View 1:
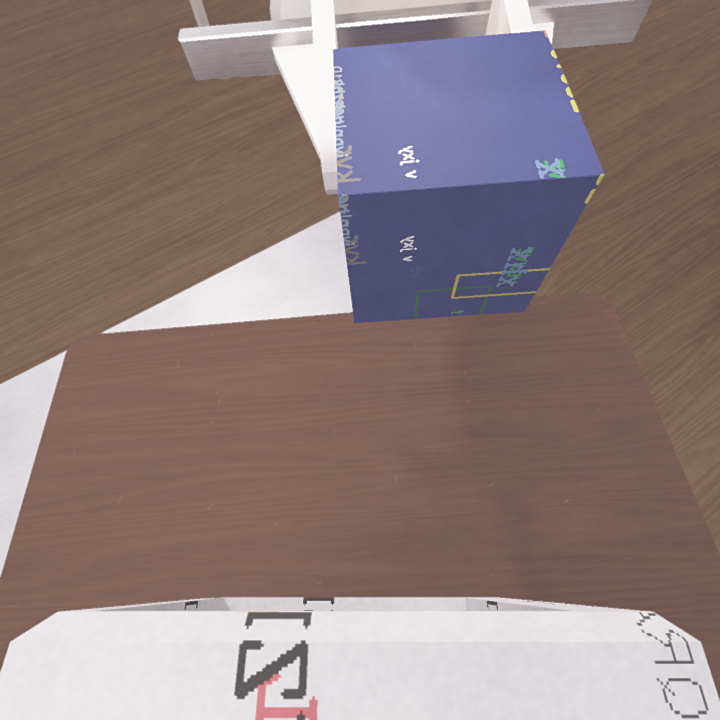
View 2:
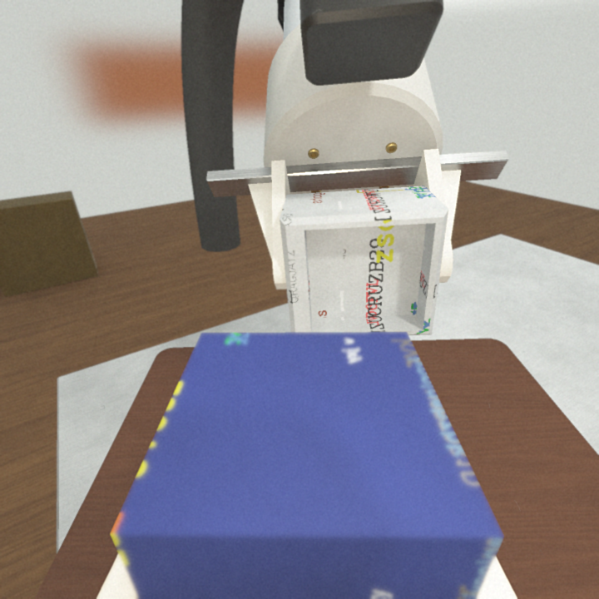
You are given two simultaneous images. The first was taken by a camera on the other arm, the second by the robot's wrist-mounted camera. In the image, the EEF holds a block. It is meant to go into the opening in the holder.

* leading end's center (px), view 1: (451, 265)
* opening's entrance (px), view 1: (340, 602)
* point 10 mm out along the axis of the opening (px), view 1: (342, 526)
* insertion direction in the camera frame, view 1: [0.00, 0.88, -0.48]
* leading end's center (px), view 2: (304, 408)
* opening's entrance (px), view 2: (367, 283)
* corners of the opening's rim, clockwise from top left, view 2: (304, 230), (435, 223), (422, 330), (311, 333)
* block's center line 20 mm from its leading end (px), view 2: (304, 486)
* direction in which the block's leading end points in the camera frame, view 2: [0.02, -0.45, 0.89]
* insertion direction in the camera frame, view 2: [0.06, -0.50, 0.87]
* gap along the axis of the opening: 61.0 mm
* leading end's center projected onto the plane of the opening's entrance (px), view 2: (309, 285)
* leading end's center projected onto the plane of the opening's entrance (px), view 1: (496, 602)
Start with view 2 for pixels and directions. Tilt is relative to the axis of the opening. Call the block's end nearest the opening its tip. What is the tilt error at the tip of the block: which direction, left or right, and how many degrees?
Left, 3°
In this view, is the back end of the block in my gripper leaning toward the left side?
No
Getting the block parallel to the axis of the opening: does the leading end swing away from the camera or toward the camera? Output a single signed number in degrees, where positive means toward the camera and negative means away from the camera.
3
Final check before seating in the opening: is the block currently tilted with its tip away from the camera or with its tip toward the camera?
It is tilted with its tip 3° away from the camera.
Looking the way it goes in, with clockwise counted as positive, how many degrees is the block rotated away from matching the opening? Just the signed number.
+3
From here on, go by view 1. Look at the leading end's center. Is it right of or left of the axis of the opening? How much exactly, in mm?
22.0 mm right
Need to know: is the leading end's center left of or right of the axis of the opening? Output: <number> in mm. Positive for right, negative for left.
22.0
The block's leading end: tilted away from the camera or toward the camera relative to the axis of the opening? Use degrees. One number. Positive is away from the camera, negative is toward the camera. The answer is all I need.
3
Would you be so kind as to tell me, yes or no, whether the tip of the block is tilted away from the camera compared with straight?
Yes
